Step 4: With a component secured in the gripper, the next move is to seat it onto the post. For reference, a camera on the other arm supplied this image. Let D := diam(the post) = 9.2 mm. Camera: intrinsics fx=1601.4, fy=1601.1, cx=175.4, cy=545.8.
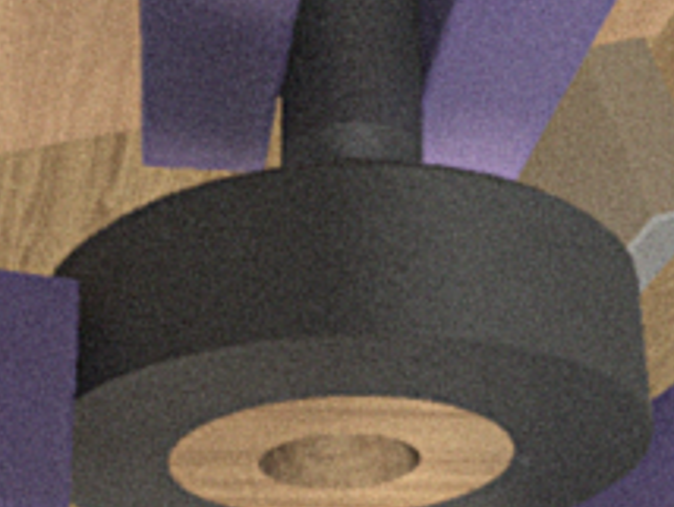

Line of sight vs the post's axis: 59 deg
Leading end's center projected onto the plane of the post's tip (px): (332, 171)
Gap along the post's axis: 0.0095 m
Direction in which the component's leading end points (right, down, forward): [0.00, -0.95, 0.30]

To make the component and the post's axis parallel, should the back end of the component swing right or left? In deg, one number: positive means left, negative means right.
+1
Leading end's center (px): (333, 308)

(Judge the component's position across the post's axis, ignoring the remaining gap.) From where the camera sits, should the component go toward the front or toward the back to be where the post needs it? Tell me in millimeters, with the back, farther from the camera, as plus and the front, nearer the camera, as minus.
+1.4 mm
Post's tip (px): (352, 183)
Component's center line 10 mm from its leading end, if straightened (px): (335, 460)
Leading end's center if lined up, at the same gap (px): (353, 318)
